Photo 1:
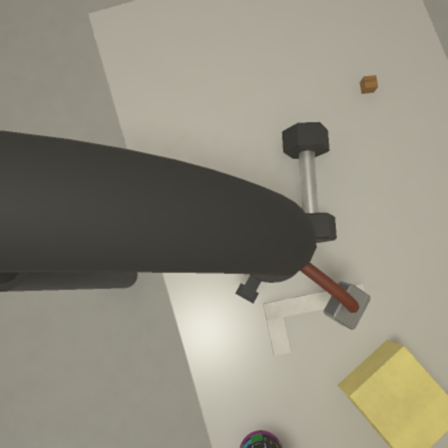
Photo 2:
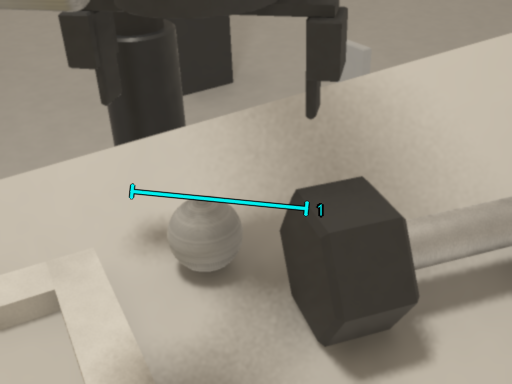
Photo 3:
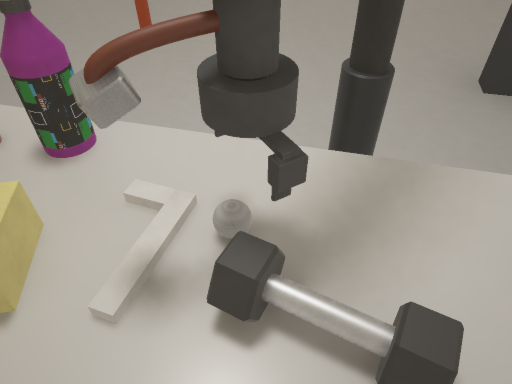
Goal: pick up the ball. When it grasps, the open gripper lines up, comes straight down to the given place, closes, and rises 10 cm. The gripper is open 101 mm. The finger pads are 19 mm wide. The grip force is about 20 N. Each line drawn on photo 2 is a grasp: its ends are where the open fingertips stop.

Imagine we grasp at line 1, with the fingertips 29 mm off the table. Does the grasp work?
No.

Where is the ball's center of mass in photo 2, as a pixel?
(205, 233)
